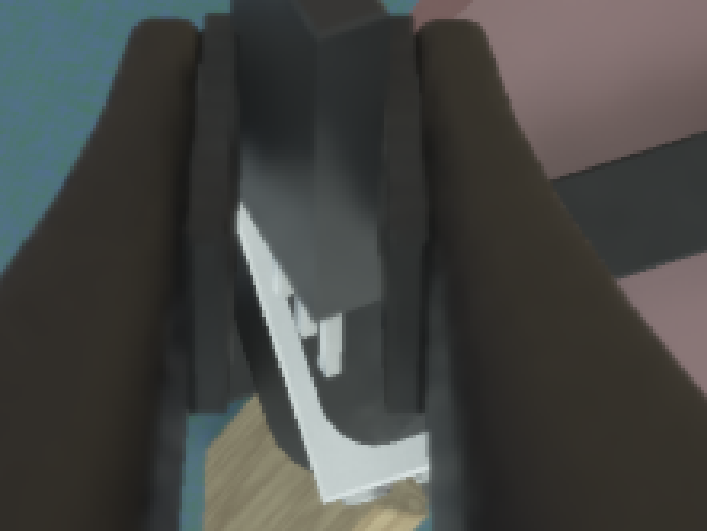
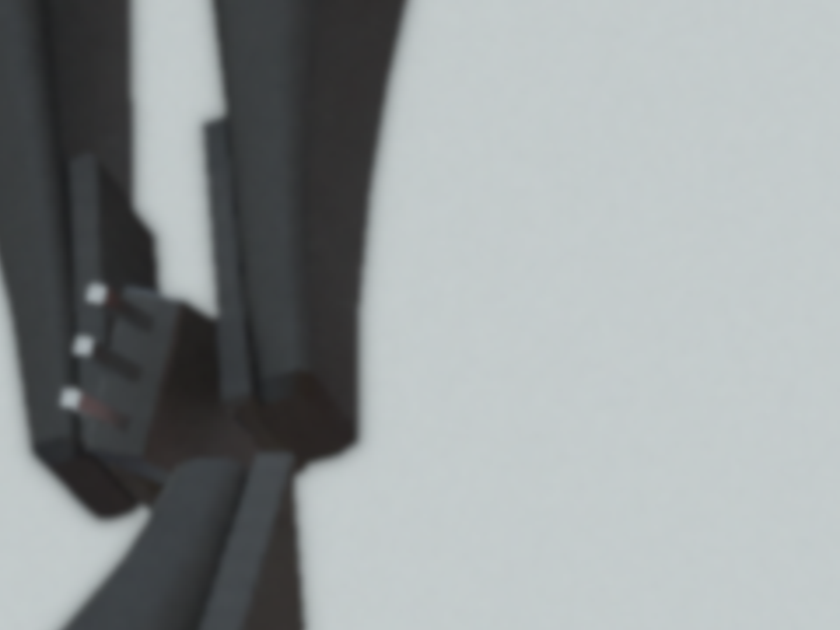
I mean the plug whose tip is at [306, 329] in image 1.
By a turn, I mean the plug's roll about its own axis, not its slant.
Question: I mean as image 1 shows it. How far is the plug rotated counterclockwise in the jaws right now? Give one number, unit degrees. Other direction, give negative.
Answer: 26
